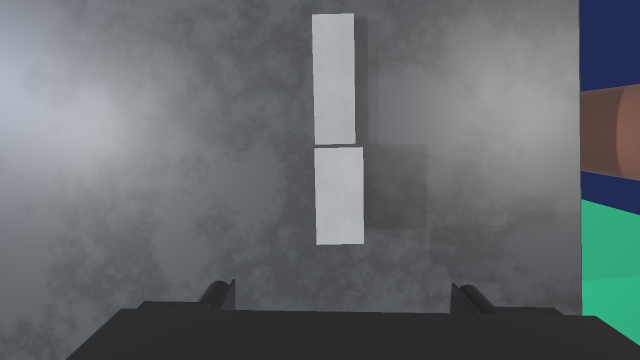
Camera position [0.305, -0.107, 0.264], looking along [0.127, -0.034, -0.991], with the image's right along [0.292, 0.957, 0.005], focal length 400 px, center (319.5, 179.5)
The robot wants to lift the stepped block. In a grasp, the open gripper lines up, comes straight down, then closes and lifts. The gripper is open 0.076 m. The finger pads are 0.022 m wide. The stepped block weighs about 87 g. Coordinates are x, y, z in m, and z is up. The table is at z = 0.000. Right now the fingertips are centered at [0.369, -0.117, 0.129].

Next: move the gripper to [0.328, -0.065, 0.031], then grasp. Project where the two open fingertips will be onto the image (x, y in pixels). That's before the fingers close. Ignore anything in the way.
[333, 144] and [463, 146]

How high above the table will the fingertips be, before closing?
0.031 m

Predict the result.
A finger hits the stepped block on the way in.

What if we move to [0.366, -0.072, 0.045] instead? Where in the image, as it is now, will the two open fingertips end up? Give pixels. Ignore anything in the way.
[342, 213] and [477, 215]

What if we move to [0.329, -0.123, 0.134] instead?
[176, 211] and [406, 215]

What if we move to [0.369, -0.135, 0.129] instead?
[189, 322] and [402, 325]
